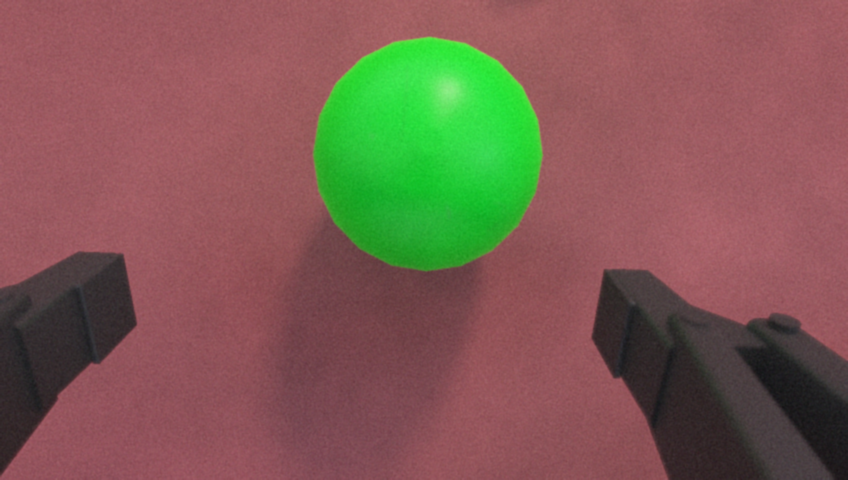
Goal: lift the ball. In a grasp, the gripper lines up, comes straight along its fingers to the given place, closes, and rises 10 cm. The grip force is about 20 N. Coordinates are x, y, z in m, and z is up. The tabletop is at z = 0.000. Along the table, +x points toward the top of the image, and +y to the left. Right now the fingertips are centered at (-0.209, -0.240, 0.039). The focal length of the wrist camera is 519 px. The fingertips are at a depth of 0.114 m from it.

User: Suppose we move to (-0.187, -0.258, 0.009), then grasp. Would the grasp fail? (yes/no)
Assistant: no

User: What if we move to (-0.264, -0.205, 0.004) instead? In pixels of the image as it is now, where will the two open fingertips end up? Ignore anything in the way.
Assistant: (78, 462) and (432, 470)
